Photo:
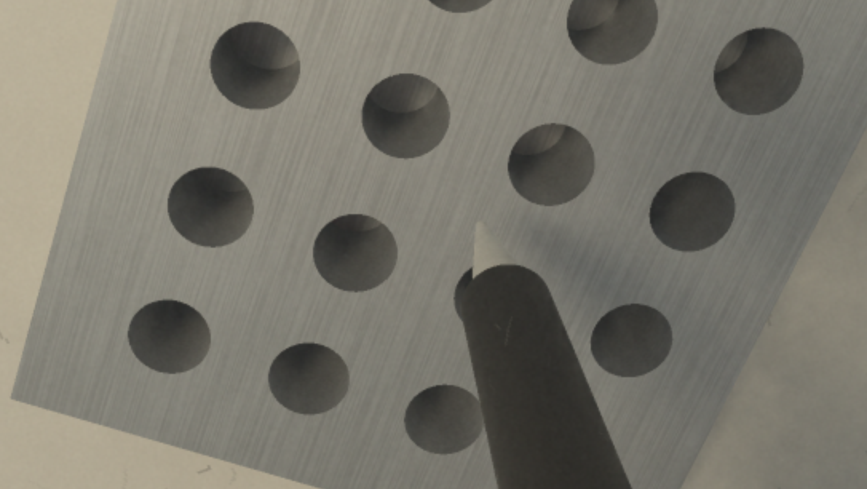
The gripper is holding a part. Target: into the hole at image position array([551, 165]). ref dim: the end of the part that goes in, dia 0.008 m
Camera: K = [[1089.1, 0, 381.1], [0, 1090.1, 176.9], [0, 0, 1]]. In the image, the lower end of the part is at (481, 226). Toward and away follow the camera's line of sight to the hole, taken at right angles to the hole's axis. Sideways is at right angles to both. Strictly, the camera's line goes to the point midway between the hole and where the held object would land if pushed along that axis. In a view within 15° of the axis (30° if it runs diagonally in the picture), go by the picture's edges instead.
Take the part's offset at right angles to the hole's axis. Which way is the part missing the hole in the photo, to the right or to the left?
It's missing it to the left.
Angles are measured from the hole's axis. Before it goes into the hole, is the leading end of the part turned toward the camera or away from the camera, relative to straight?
away
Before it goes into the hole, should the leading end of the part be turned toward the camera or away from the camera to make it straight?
toward
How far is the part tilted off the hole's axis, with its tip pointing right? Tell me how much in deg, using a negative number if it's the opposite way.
-1.3
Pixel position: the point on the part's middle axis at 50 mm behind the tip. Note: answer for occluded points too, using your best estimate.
(537, 407)
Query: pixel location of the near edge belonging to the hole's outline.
(537, 126)
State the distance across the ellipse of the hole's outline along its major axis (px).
88 px
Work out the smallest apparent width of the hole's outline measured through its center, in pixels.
81 px
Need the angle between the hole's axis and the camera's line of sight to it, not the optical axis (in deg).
20.8 degrees
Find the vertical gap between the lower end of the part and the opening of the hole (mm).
21 mm
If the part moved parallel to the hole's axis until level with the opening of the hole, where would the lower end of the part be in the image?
(468, 176)
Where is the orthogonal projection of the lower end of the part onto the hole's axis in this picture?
(574, 214)
